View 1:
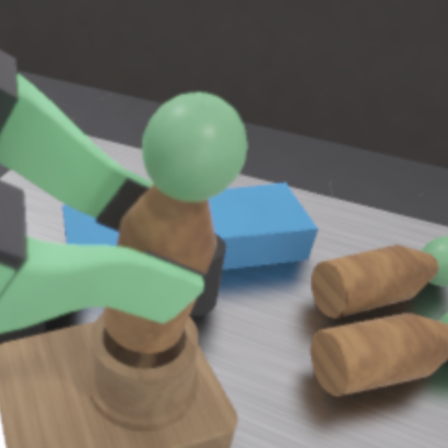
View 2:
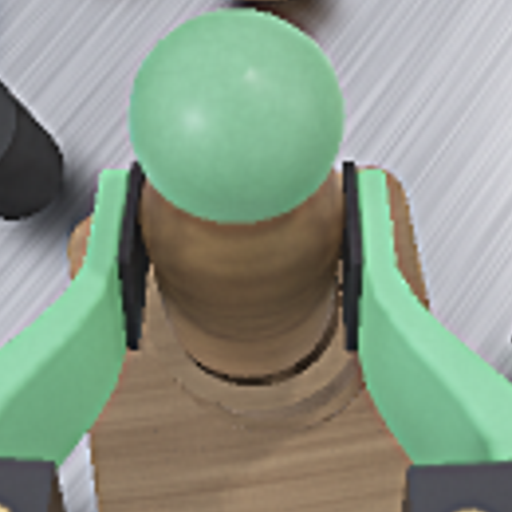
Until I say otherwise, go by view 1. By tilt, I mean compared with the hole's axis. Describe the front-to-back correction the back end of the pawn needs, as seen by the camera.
Leaning away from the camera
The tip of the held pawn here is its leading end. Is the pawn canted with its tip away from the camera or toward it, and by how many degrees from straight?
Tip away from the camera, 5°
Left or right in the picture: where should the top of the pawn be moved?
Left
